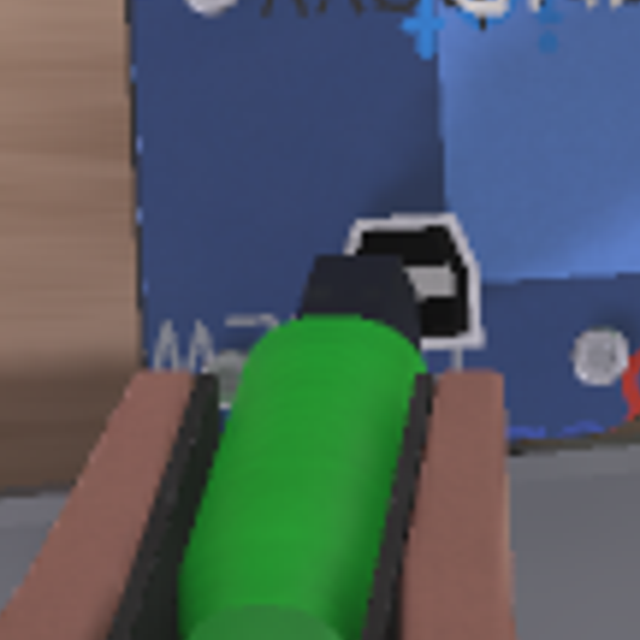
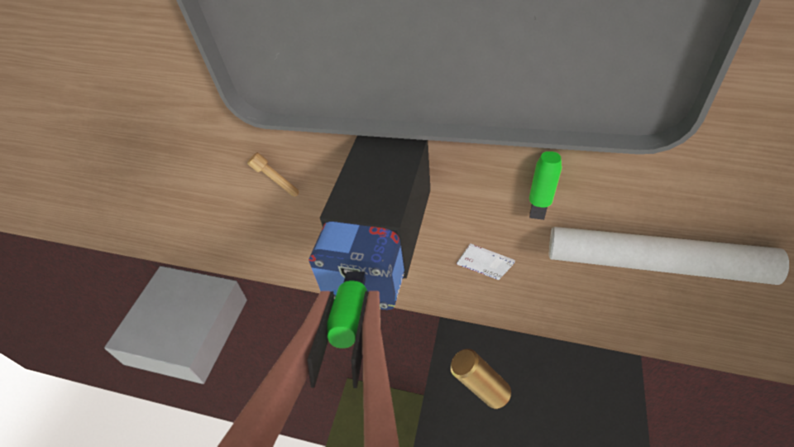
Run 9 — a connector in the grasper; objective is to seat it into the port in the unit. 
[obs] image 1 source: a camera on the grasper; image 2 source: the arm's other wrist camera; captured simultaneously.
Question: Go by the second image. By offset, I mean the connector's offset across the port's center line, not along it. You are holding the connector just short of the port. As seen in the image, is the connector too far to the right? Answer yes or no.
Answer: Yes
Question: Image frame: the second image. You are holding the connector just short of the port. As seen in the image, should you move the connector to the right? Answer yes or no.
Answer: No
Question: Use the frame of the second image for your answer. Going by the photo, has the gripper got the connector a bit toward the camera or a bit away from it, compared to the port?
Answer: A bit toward the camera, 2 mm.
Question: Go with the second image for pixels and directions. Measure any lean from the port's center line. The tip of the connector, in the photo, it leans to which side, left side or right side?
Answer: left
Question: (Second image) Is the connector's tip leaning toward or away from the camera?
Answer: It's leaning away from the camera.
